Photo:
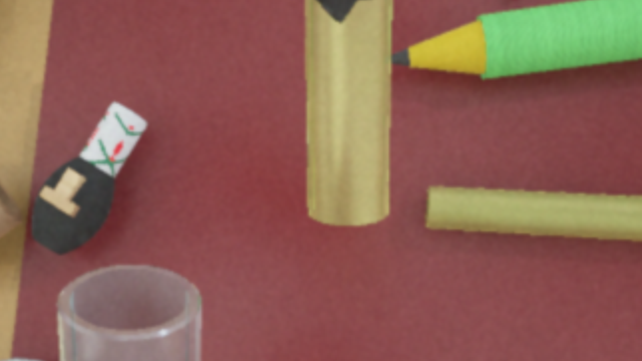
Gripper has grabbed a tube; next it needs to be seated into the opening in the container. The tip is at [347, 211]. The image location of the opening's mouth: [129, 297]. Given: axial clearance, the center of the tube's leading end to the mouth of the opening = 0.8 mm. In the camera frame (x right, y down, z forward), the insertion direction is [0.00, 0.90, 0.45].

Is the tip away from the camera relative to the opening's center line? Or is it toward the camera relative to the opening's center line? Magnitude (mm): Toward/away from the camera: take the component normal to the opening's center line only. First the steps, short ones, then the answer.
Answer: Tip at [347, 211], opening at [129, 297]
Gap along the axis ≈ 0.8 mm
Pushed straight in, it lands at [347, 216]
Its miss has a component of 89.7 px away from the camera
Scale that way ≈ 3.72 px/mm
Offset = 89.7 / 3.72 = 24.1 mm
=> away, 24.1 mm
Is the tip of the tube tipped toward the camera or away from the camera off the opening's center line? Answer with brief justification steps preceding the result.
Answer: If it were straight, the tube would be seen about 65° from end-on
It's seen about 70° from end-on
Its back end leans 70 - 65 = 5° away from the camera, so its tip points toward the camera
=> toward
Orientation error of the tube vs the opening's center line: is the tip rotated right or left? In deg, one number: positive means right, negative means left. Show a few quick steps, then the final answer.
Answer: Tip at [347, 211]
20 mm back along its center line: [348, 65]
If it were straight, that would be at [361, 68]
The difference has a component of 12.6 px left
At about 7.97 px/mm, that's 12.6 / 7.97 = 1.6 mm
Its back end leans asin(1.6 / 20) = 5° that way, so its tip points right
=> 5
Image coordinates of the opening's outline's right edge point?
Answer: [188, 300]
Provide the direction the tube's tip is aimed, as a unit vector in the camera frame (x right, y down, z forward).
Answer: [0.07, 0.93, 0.35]
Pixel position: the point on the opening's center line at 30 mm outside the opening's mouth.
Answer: [122, 38]
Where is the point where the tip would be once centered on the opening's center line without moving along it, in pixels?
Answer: [129, 291]
